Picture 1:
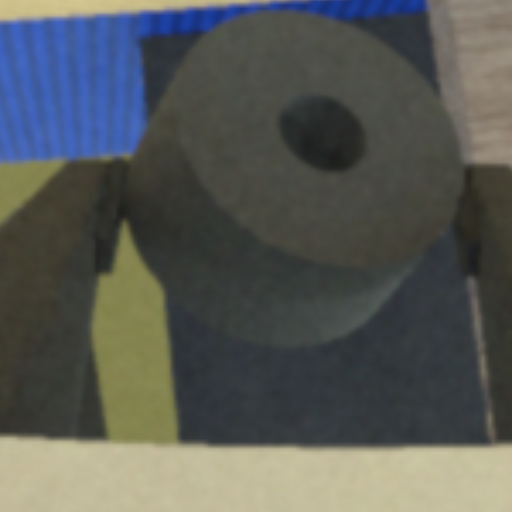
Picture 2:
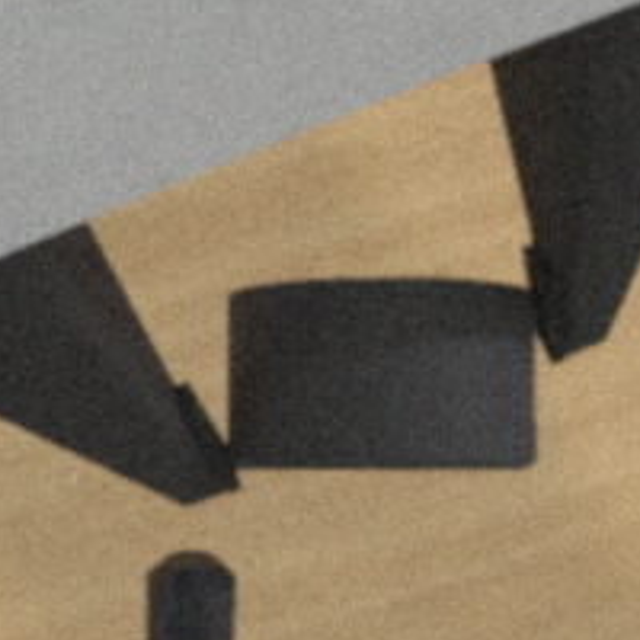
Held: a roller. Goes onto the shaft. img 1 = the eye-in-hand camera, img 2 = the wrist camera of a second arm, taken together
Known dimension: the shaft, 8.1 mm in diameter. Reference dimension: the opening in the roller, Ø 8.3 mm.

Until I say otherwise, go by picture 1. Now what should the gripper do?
Swing the roller's back end 19° down in the image, pivoting on its leading end. Shift the roller 16.4 mm left. Then push it straight on.
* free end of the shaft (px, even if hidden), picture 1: [62, 226]
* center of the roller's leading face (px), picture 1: [259, 223]
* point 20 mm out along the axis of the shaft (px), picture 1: [130, 176]
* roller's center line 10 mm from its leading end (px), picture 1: [300, 165]
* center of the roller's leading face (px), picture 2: [382, 470]
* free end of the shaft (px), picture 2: [191, 559]
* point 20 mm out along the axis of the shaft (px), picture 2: [195, 336]
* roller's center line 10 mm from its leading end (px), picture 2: [381, 355]
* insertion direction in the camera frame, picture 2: [-0.02, 0.97, 0.25]
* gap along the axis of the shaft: 8.2 mm
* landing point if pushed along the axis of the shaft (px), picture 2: [377, 558]
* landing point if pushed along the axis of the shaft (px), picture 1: [226, 241]
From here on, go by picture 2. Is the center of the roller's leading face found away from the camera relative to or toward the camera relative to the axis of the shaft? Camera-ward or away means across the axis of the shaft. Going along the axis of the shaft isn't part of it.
away
